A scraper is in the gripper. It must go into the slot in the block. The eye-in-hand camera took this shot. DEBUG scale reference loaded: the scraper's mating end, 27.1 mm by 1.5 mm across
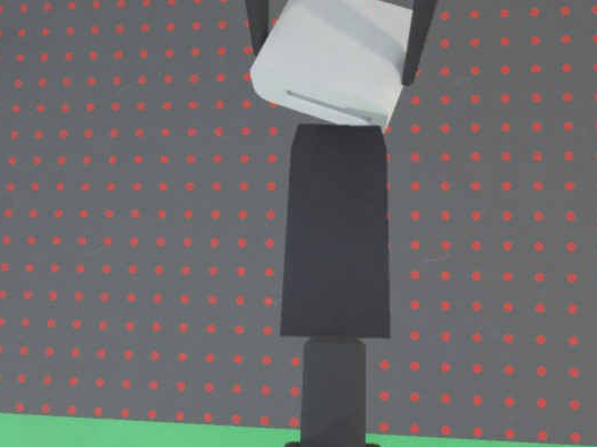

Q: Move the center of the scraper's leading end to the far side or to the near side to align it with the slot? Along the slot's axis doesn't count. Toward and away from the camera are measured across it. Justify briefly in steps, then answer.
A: Tip at [339, 125], slot at [328, 107]
Gap along the axis ≈ 10.2 mm
Pushed straight in, it lands at [351, 97]
Its miss has a component of 18.6 px to the near side
Scale that way ≈ 1.85 px/mm
Offset = 18.6 / 1.85 = 10.1 mm
So: Far side

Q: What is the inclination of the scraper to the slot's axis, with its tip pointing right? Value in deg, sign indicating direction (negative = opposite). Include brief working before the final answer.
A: Tip at [339, 125]
50 mm back along its center line: [335, 297]
If it were straight, that would be at [270, 283]
The difference has a component of 65.1 px right
At about 3.94 px/mm, that's 65.1 / 3.94 = 16.5 mm
Its rear end leans asin(16.5 / 50) = 19° that way, so its tip points left
So: -19
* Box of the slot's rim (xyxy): [285, 90, 371, 123]
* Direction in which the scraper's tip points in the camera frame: [0.02, -0.94, 0.33]
